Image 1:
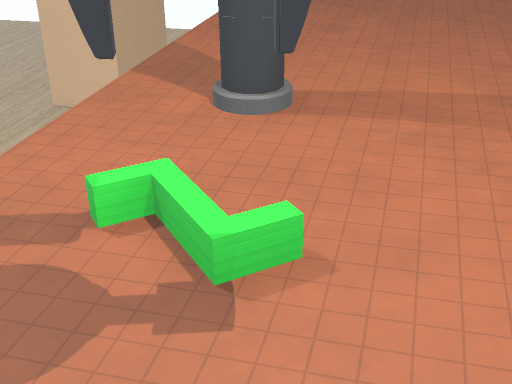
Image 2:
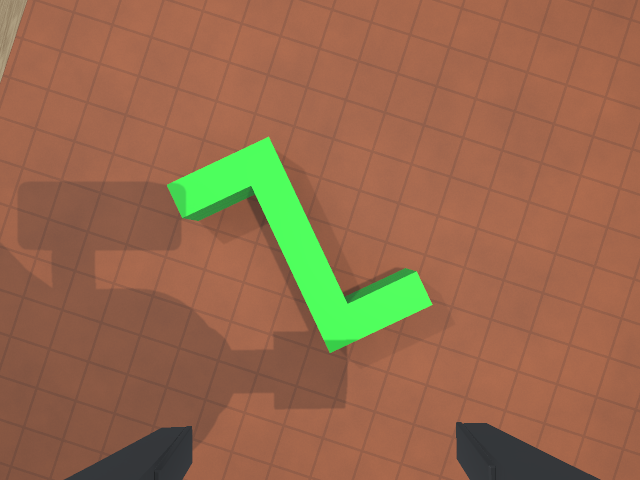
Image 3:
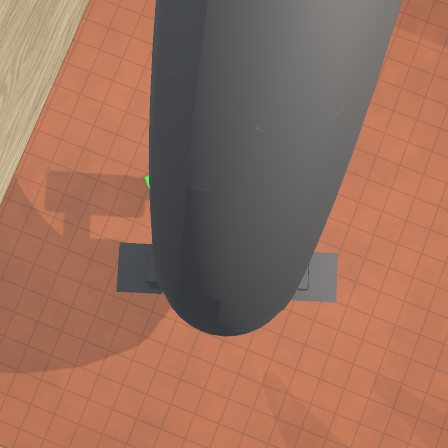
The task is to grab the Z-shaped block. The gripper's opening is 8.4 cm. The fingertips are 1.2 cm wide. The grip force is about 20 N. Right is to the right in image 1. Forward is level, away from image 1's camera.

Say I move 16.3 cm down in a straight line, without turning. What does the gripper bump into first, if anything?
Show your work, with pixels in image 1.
Path of the gripper's tip: [195, 54] to [209, 304]
Height above the table: 14.8 cm to -1.4 cm
After 14.9 cm, a finger hits the table at [275, 277].
Answer: The table
